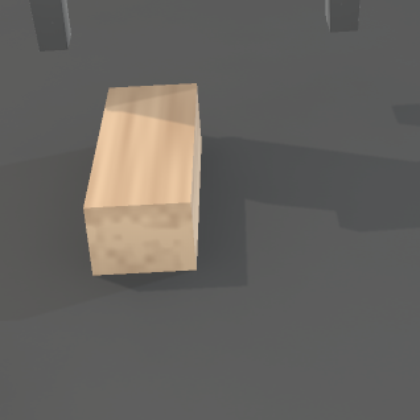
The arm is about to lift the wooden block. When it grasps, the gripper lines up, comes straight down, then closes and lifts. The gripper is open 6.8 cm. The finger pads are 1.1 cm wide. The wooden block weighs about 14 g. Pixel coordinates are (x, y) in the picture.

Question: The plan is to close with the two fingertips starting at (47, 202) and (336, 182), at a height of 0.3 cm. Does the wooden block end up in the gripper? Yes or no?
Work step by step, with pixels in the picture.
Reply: Way in: clear.
The fingers overlap it by 1.3 cm from their tips.
Width at the pads: 2.2 cm
Once gripped, the pads press on it head-on.
Weight: about 14 g
Center of mass: (149, 171), 0.3 cm horizontally from the middle of where it's gripped
The pads can hold that.
Answer: Yes
